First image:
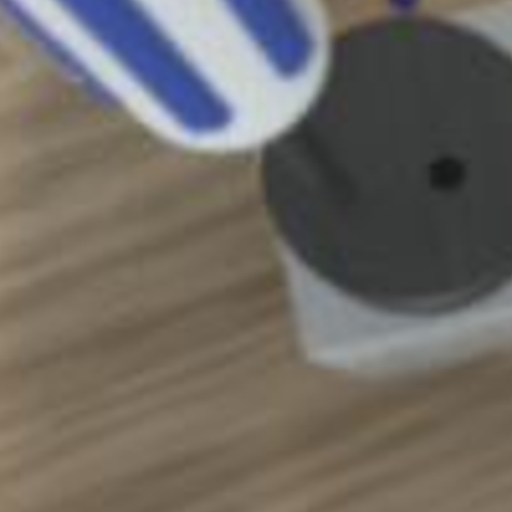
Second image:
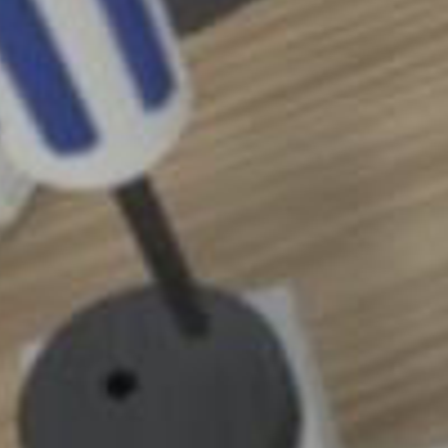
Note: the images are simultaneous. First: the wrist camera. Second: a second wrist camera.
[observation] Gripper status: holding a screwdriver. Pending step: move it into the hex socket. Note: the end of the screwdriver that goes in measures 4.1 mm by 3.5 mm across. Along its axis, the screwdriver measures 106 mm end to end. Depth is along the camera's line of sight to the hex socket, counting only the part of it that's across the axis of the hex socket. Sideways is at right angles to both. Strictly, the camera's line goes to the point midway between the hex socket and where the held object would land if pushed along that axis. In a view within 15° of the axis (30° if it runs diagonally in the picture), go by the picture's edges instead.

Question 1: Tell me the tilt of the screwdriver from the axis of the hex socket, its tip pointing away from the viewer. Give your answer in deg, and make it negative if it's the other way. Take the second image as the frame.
6
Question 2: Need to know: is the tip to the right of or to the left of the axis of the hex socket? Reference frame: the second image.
right
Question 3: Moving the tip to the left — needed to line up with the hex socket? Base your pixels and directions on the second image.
yes
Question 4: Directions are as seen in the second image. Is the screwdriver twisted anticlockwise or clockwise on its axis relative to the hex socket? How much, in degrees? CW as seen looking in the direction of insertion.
Hard to tell from this view: somewhere between 19° clockwise and 14° anticlockwise. I'd look again from closer, or from another side.
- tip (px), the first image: (341, 196)
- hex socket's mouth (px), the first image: (446, 173)
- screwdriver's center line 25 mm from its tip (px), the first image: (286, 127)
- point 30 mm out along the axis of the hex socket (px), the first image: (413, 119)
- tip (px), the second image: (196, 326)
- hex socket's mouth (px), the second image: (119, 383)
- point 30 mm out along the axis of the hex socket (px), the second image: (41, 245)
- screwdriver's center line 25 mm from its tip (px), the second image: (149, 224)
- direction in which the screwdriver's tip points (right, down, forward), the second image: [0.00, 0.43, 0.90]
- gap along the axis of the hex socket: 6.7 mm
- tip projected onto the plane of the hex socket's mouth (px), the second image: (208, 354)
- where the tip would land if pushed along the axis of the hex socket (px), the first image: (351, 206)
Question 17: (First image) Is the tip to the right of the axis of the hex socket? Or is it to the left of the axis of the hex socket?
left
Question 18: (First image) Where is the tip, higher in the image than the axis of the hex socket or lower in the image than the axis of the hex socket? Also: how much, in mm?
3.7 mm lower
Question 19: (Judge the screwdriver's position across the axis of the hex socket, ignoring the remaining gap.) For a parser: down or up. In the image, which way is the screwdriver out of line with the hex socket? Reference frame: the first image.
down
